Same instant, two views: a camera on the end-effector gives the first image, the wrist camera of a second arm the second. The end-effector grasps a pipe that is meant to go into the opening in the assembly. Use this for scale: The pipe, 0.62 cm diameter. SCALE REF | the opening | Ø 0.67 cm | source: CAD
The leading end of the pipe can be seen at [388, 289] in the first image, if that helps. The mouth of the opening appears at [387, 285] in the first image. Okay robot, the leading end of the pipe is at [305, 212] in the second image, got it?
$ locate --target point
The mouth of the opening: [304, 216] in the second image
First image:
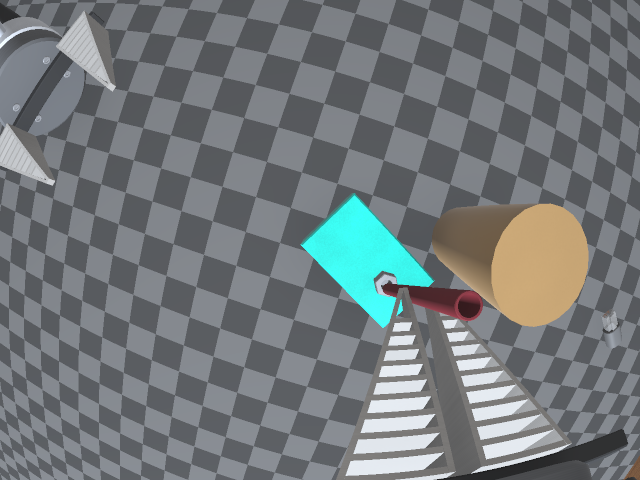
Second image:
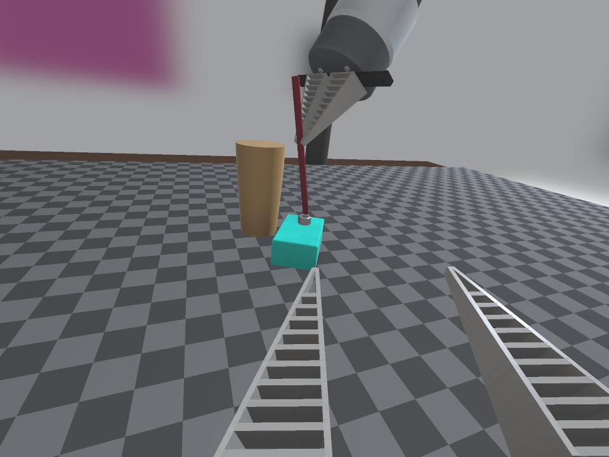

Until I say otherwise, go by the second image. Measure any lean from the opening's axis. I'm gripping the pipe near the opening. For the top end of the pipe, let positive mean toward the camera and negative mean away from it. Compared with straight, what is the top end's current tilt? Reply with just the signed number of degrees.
11
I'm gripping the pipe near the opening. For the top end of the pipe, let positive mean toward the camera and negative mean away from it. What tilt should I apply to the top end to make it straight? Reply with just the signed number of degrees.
-11
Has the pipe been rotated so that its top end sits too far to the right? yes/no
no
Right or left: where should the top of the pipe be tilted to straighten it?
right
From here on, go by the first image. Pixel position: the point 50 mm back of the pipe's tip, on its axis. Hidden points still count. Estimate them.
[403, 292]
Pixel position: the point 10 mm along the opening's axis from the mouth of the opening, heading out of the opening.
[390, 290]
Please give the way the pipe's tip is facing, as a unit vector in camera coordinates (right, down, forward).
[0.06, 0.11, 0.99]
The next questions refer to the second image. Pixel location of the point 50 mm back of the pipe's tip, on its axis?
[302, 167]
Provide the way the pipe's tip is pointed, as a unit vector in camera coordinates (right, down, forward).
[0.07, 0.83, 0.56]
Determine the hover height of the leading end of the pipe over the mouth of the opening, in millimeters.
3.5 mm
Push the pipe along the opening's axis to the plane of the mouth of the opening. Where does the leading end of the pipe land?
[305, 216]
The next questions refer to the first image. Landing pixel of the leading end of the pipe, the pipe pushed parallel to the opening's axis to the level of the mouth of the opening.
[387, 287]
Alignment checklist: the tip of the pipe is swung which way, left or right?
right
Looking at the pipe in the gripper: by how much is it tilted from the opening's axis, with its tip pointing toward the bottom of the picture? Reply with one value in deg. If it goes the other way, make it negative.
+13
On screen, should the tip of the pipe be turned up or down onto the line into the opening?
up
